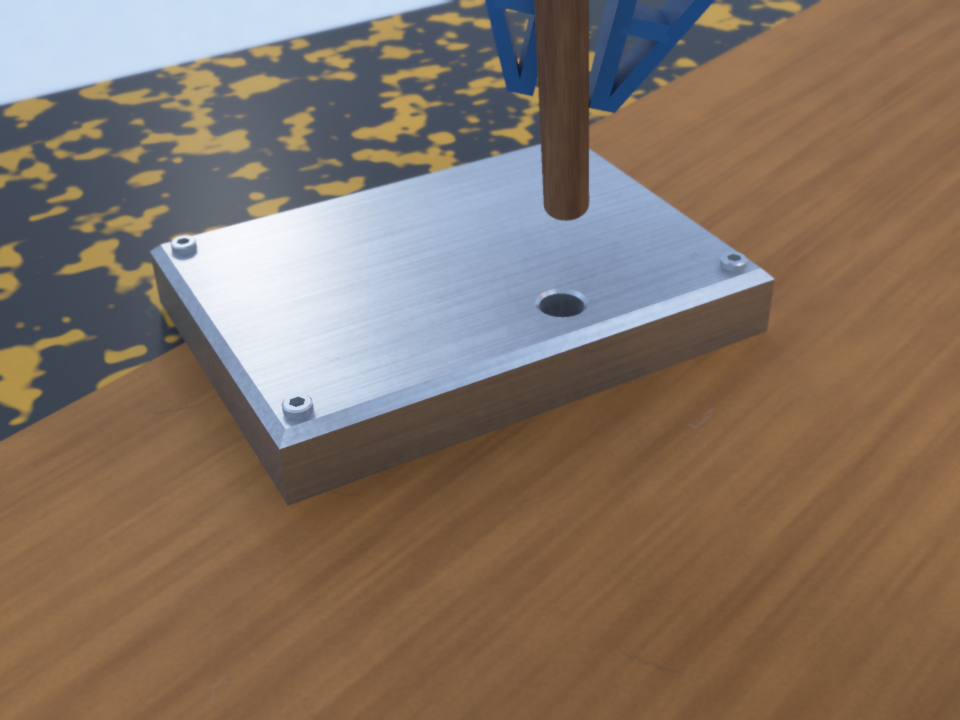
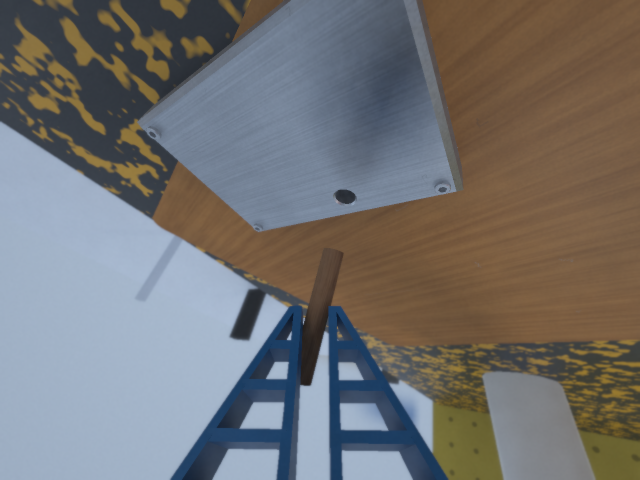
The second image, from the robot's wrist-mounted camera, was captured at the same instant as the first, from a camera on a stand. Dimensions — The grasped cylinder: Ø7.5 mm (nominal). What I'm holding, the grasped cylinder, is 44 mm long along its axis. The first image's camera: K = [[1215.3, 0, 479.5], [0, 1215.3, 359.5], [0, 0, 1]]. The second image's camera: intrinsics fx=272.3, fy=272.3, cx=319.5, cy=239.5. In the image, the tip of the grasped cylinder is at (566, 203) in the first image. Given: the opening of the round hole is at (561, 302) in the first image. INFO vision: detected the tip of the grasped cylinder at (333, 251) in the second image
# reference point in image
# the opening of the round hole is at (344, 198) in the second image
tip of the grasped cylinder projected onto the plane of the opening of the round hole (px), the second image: (344, 205)
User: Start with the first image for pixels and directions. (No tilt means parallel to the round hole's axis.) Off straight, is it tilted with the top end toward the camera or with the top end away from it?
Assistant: Top toward
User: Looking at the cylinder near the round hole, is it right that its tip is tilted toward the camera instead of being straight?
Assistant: No
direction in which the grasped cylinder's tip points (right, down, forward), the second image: [0.26, -0.94, 0.22]
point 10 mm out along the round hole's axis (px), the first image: (563, 253)
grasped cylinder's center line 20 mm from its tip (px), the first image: (564, 113)
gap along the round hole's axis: 22.0 mm
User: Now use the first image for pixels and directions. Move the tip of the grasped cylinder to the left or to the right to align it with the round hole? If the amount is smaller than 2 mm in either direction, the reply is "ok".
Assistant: ok
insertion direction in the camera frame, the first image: [0.02, 0.81, 0.58]
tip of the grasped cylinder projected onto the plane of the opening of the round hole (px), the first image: (563, 315)
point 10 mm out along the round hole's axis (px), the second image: (340, 217)
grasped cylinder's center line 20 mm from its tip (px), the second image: (319, 306)
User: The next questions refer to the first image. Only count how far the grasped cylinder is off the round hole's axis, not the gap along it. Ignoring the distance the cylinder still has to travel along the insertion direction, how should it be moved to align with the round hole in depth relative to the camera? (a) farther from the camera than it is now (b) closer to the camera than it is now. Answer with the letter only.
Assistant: a
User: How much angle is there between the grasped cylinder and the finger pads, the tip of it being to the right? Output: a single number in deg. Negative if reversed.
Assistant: 15
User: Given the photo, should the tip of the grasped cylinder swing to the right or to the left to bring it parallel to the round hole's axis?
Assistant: left
